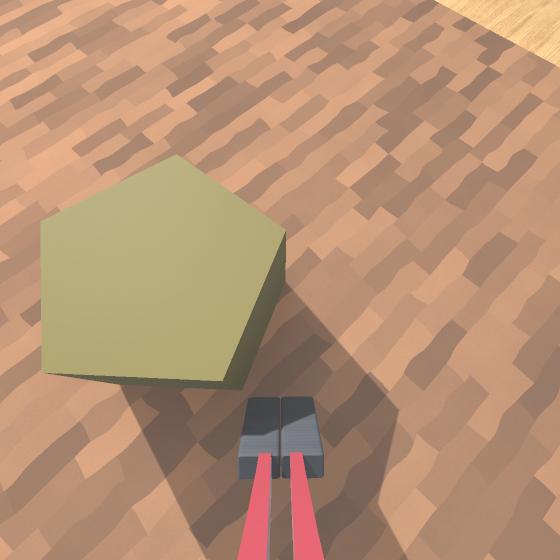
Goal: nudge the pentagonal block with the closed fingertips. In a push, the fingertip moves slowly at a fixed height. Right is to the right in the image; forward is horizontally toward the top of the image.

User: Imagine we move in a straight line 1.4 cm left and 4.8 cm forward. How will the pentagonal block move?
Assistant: It slides, and turns counterclockwise by about 20° (seen from above).

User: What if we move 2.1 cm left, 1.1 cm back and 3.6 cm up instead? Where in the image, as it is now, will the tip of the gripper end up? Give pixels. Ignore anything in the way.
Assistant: (188, 455)

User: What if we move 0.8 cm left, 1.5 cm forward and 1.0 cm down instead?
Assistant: (259, 365)

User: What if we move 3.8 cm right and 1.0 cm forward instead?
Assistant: (386, 375)

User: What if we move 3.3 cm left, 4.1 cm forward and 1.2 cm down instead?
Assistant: (203, 304)
